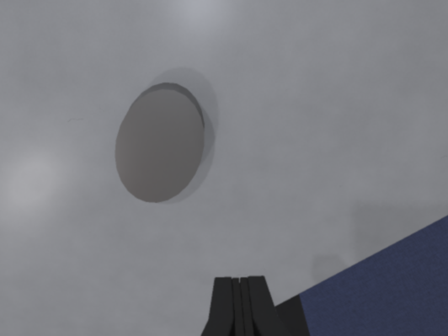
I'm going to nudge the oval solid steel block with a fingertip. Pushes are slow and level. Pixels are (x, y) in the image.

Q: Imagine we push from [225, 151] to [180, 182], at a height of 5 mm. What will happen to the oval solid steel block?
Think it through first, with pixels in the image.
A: In the image, it goes mostly left.
The center of mass is at [160, 146].
The push's line passes below the center of mass.
Pushing left, below the center of mass, turns it clockwise.
Answer: It slides, and turns clockwise by about 30° (seen from above).
